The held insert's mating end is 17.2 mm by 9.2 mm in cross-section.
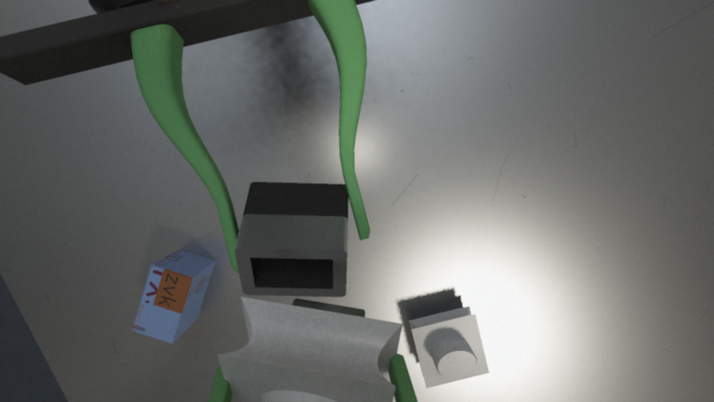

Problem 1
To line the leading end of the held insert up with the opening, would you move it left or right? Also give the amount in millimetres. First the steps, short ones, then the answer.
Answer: Tip at [329, 314], opening at [292, 273]
Gap along the axis ≈ 7.3 mm
Pushed straight in, it lands at [331, 289]
Its miss has a component of 39.3 px right
Scale that way ≈ 4.05 px/mm
Offset = 39.3 / 4.05 = 9.7 mm
Answer: 9.7 mm left
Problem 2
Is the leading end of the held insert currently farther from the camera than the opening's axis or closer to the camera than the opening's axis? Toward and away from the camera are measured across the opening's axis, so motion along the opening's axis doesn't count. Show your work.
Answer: Tip at [329, 314], opening at [292, 273]
Gap along the axis ≈ 7.3 mm
Pushed straight in, it lands at [331, 289]
Its miss has a component of 13.1 px farther from the camera
Scale that way ≈ 2.48 px/mm
Offset = 13.1 / 2.48 = 5.3 mm
Answer: Farther
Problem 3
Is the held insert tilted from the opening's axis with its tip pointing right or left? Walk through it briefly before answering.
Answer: Tip at [329, 314]
20 mm back along its center line: [311, 393]
If it were straight, that would be at [325, 394]
The difference has a component of 14.8 px left
At about 4.7 px/mm, that's 14.8 / 4.7 = 3.1 mm
Its tail end leans asin(3.1 / 20) = 9° that way, so its tip points right
Answer: Right
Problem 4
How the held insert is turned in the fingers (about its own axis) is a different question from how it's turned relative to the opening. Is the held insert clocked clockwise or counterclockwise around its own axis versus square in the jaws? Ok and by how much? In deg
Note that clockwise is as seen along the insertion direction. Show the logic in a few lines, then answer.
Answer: Across its tip, its midline runs from [296, 308] to [363, 319]
Square in the fingers, that would run from [296, 308] to [363, 319]
So it's rolled about 0°
Answer: 0°
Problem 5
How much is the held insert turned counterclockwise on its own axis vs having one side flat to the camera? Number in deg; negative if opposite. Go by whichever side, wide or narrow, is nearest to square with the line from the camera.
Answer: 7
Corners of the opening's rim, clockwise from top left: [249, 257], [333, 259], [333, 289], [255, 287]
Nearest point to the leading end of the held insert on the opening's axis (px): [289, 298]
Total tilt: 9°
